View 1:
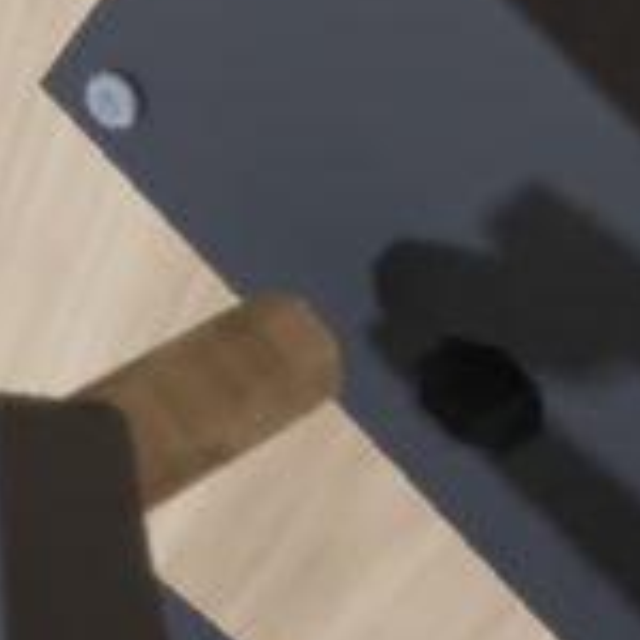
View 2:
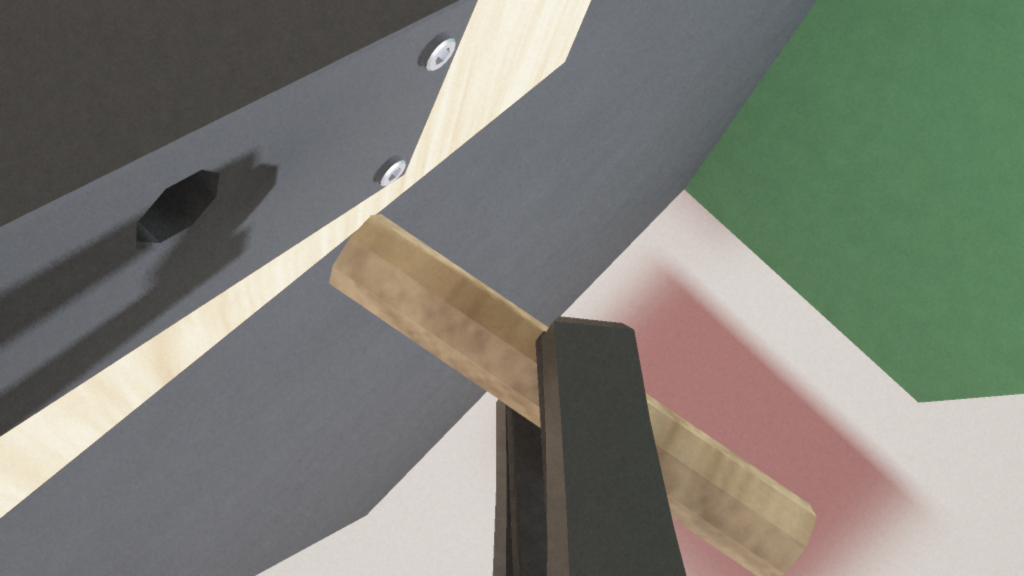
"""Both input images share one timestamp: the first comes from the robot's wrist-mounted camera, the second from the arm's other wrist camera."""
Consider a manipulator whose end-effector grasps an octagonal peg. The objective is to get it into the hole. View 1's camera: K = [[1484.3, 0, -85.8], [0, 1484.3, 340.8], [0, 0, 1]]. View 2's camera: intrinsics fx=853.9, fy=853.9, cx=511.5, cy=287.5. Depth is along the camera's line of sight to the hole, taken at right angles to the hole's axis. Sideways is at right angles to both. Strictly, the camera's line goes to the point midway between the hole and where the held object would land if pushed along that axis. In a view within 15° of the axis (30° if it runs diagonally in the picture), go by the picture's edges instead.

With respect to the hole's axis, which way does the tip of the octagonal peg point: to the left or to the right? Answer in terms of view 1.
Right

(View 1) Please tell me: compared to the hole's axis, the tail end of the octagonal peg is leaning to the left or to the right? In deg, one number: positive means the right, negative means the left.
-10.5

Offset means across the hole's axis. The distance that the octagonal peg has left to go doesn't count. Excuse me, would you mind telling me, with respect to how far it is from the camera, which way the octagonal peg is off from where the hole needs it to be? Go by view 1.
Too near the camera

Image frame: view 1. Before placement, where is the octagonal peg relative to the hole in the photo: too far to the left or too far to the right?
It's too far to the left.

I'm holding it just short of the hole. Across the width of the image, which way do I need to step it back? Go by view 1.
To the right.

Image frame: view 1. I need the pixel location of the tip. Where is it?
(288, 351)

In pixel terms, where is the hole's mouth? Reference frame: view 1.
(474, 400)

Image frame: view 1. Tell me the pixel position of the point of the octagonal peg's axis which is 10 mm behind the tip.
(176, 415)

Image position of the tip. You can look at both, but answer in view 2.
(355, 248)

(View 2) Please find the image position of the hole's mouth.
(182, 210)

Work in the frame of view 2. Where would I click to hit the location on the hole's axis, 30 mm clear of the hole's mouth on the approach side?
(423, 454)

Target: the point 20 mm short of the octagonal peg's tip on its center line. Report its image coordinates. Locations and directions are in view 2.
(529, 366)

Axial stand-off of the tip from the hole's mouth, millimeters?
11.2 mm

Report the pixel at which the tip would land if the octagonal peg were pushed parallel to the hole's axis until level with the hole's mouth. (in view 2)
(274, 169)

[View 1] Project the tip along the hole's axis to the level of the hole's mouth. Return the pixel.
(376, 267)

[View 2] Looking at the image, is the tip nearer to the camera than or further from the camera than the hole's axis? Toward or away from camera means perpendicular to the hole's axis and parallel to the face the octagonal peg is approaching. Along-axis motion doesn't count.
Further

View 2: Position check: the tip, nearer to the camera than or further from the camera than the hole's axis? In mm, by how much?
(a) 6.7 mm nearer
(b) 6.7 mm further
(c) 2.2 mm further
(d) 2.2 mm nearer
b
